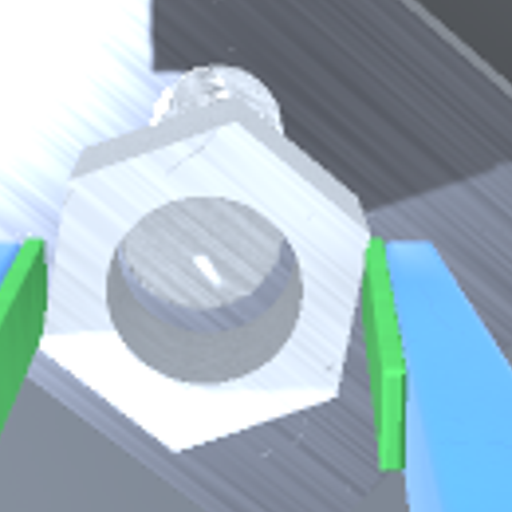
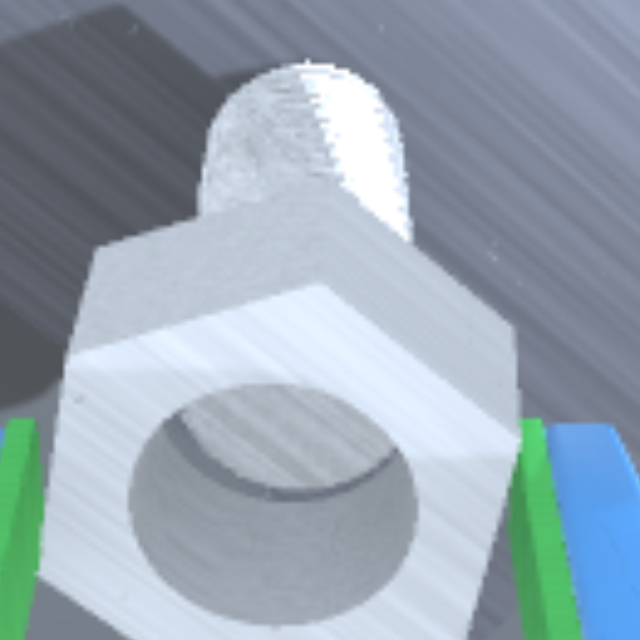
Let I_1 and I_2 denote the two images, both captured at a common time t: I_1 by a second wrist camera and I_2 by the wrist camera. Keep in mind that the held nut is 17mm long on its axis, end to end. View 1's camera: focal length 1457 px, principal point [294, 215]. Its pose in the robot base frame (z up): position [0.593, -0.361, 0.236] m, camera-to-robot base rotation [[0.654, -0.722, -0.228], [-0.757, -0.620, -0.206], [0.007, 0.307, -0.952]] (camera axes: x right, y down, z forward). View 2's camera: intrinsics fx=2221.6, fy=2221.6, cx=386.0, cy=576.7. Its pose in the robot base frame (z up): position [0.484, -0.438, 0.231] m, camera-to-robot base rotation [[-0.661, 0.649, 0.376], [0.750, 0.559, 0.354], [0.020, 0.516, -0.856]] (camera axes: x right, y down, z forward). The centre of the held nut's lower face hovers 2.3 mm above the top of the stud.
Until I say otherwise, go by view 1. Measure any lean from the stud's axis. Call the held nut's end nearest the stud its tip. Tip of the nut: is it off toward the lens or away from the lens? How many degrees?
Away from the lens, 4°
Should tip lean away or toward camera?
toward
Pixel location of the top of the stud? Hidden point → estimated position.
[199, 235]
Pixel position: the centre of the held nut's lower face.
[207, 248]
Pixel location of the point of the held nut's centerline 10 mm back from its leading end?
[205, 272]
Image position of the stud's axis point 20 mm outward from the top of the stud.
[189, 296]
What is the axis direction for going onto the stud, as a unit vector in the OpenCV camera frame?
[-0.01, -0.31, 0.95]
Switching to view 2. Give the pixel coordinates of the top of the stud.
[299, 387]
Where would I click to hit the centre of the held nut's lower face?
[286, 390]
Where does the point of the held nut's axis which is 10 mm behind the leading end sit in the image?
[278, 458]
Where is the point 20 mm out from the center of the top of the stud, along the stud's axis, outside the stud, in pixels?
[295, 511]
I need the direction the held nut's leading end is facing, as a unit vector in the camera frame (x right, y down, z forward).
[0.02, -0.57, 0.82]
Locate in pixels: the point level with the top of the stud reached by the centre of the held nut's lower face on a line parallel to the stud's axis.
[286, 377]
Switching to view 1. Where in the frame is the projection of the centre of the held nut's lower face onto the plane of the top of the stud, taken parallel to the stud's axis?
[208, 241]
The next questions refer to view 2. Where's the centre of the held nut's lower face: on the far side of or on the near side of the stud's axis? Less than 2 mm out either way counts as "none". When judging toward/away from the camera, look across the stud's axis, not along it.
none
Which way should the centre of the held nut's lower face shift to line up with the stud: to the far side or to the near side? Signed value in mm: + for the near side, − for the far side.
-0.8
